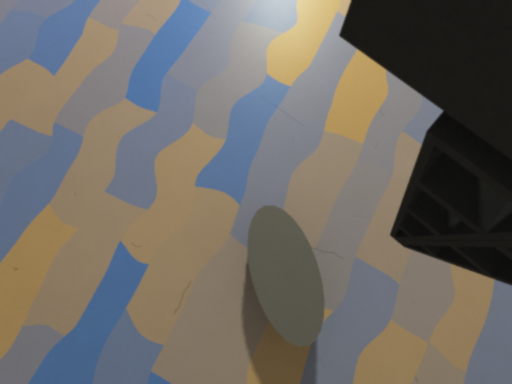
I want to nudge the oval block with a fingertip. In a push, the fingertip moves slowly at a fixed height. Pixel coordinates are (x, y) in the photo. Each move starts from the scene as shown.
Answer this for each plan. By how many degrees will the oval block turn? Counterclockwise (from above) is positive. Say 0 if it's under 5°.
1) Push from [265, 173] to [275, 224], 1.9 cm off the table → 0
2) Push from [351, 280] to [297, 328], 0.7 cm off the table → -30
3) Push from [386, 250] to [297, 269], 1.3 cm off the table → 0
